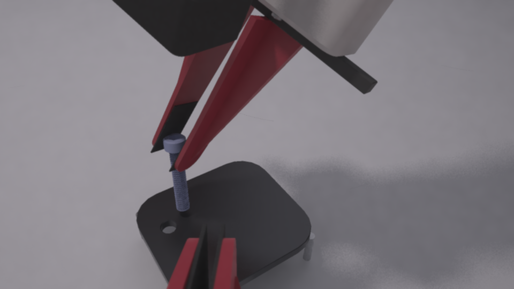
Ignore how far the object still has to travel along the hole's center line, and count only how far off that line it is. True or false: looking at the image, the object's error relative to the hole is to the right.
True
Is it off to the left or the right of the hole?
right
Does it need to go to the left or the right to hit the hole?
left
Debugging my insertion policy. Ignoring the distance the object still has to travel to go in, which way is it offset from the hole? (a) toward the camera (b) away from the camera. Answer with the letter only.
b
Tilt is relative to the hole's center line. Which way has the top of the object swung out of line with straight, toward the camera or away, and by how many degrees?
Away from the camera, 14°
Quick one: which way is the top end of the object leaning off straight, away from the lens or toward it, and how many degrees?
Away from the lens, 14°
